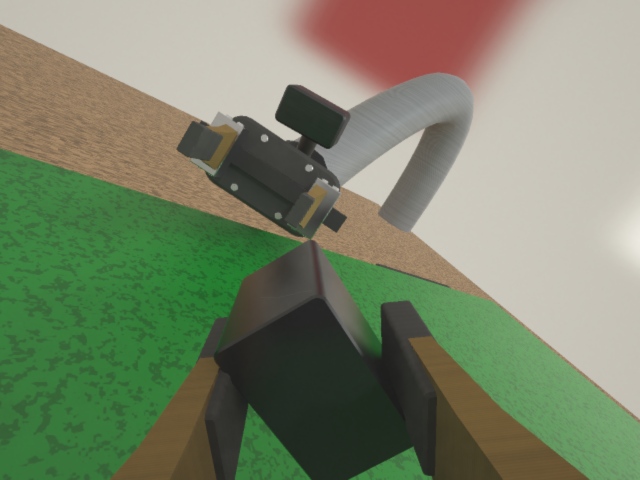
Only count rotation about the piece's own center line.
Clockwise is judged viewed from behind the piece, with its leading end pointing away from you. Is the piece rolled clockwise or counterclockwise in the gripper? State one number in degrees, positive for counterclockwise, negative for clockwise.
27
